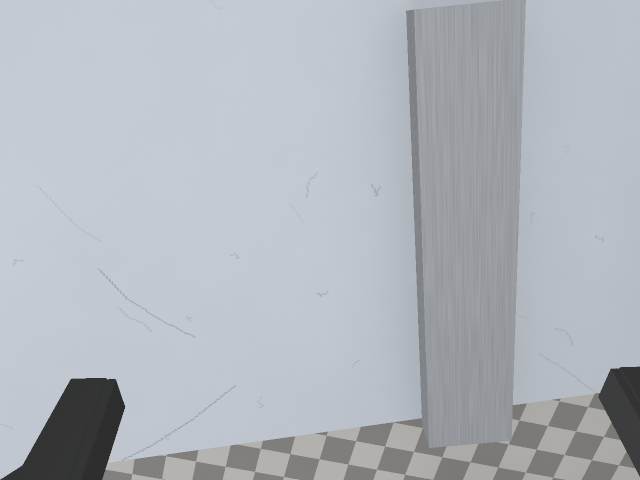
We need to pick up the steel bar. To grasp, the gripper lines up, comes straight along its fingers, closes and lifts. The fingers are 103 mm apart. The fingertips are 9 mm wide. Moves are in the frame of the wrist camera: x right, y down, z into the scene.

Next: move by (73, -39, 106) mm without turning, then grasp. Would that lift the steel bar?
Yes.
